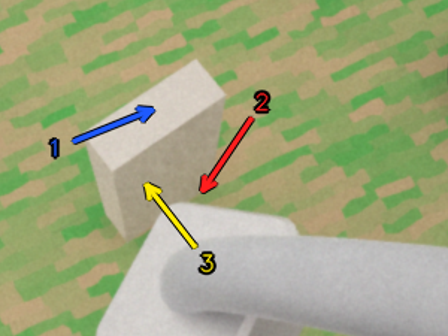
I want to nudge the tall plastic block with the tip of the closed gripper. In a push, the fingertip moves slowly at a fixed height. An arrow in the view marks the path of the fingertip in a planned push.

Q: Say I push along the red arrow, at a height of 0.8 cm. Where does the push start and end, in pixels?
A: From (251, 119) to (203, 190)

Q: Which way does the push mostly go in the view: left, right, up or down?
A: down

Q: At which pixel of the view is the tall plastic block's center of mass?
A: (157, 163)

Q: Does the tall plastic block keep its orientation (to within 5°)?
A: No.
